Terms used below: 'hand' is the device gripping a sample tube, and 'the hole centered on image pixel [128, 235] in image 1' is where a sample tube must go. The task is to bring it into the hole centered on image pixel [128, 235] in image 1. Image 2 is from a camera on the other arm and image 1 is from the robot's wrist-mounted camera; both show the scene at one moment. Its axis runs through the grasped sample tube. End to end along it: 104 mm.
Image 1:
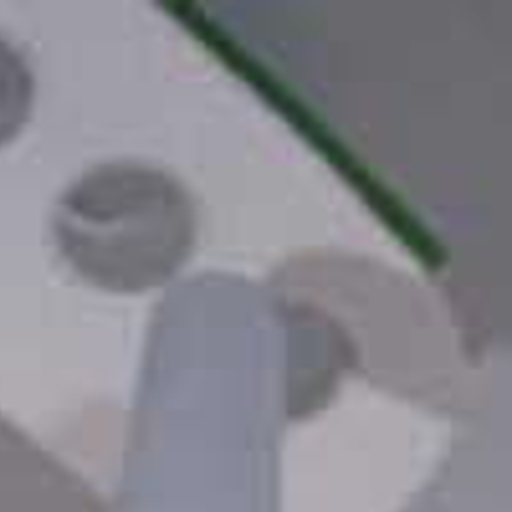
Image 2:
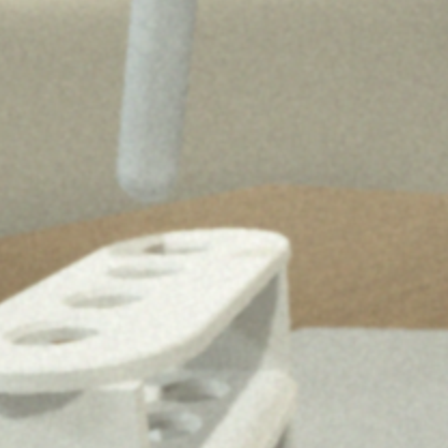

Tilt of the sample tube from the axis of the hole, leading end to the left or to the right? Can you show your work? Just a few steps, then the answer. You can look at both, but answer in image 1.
Leading end at x=218, y=308
20 mm back along its center line: x=205, y=435
If it were straight, that would be at x=253, y=396
The difference has a component of 44.0 px to the left
At about 16.2 px/mm, that's 44.0 / 16.2 = 2.7 mm
Its back end leans asin(2.7 / 20) = 8° that way, so its leading end points to the right
Final answer: right
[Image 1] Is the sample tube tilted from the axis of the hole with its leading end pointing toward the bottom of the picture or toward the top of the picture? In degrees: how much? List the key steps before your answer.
Leading end at x=218, y=308
20 mm back along its center line: x=205, y=435
If it were straight, that would be at x=253, y=396
The difference has a component of 43.0 px toward the bottom of the picture
At about 14.65 px/mm, that's 43.0 / 14.65 = 2.9 mm
Its back end leans asin(2.9 / 20) = 8° that way, so its leading end points toward the top of the picture
Final answer: 8° up
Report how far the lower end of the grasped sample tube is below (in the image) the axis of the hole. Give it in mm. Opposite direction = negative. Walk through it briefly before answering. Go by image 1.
Leading end at x=218, y=308, hole at x=128, y=235
Gap along the axis ≈ 9.6 mm
Pushed straight in, it lands at x=204, y=275
Its miss has a component of 37.7 px toward the bottom of the picture
Scale that way ≈ 11.88 px/mm
Offset = 37.7 / 11.88 = 3.2 mm
Final answer: +3.2
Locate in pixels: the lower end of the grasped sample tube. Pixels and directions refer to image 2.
x=145, y=200
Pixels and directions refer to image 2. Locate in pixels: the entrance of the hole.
x=147, y=269
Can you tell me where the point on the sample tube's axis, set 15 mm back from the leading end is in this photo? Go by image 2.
x=154, y=104
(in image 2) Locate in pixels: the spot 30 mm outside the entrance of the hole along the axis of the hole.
x=128, y=67
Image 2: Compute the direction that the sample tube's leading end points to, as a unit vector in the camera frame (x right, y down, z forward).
[-0.11, 0.94, 0.31]
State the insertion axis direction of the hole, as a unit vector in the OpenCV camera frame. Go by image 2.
[0.08, 0.96, 0.26]
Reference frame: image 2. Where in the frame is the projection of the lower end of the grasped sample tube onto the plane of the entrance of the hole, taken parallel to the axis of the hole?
x=150, y=260
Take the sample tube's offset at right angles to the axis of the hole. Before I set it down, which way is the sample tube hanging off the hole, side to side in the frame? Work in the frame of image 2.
Right
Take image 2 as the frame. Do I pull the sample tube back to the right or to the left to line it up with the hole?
left
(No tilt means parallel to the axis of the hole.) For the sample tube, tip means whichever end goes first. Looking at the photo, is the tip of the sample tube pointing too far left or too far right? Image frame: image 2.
It's pointing too far left.
